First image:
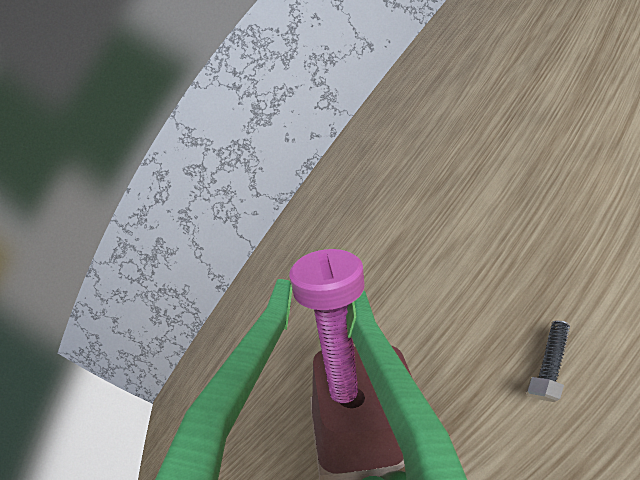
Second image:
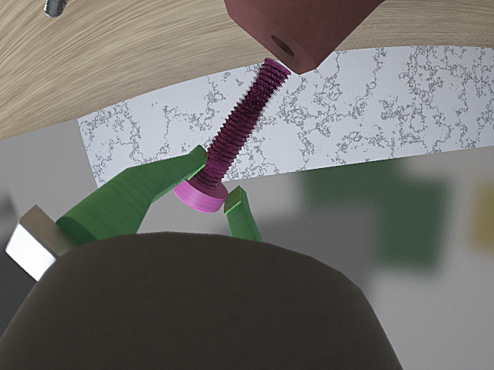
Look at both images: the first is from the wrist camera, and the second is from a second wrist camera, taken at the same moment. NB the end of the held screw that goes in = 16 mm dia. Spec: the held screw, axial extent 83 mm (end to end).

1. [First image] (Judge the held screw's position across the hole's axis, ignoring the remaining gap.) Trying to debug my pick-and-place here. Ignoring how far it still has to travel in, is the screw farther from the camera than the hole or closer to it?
Closer
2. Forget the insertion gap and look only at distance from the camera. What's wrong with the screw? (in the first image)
Too close to the camera.
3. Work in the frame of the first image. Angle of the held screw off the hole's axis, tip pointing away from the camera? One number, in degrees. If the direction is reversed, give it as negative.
1.9
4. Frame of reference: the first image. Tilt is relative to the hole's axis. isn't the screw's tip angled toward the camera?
no
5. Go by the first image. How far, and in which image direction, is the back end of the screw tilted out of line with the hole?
9.2° to the left
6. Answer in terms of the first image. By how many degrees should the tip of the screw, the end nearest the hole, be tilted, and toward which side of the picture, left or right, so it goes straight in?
9.2° to the left
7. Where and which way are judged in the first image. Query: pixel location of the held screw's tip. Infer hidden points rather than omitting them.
(344, 392)
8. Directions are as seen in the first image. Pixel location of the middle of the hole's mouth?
(350, 397)
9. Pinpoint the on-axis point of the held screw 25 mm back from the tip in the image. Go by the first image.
(339, 363)
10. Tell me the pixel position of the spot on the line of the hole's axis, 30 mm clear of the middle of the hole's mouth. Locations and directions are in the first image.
(355, 362)
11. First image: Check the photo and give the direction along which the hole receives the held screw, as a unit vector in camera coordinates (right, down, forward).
[-0.03, 0.89, 0.45]
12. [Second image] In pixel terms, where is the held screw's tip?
(278, 65)
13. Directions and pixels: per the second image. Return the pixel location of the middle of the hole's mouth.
(282, 46)
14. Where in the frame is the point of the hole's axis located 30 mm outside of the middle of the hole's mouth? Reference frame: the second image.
(243, 87)
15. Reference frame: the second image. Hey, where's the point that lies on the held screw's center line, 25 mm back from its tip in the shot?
(251, 106)
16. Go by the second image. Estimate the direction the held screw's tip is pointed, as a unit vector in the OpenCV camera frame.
[0.54, -0.79, -0.30]
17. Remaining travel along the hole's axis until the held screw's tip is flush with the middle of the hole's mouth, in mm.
9.6 mm
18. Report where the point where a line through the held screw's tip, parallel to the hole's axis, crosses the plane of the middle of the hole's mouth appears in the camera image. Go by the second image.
(291, 52)
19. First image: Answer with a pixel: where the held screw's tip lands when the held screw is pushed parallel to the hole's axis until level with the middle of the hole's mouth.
(342, 402)
